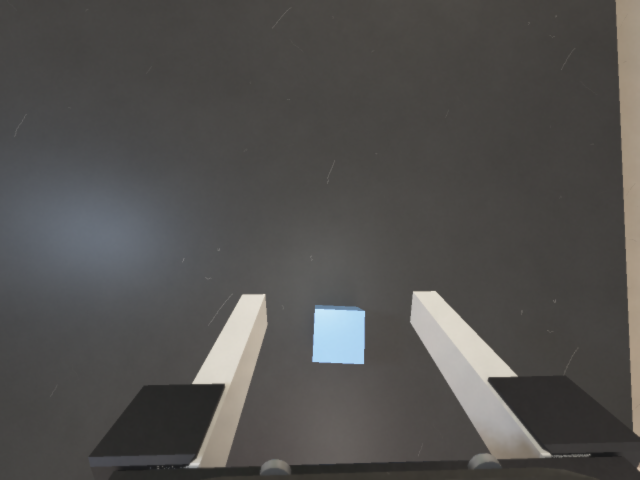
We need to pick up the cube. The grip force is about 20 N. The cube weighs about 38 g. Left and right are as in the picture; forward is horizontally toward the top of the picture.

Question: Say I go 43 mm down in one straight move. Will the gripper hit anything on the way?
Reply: No.
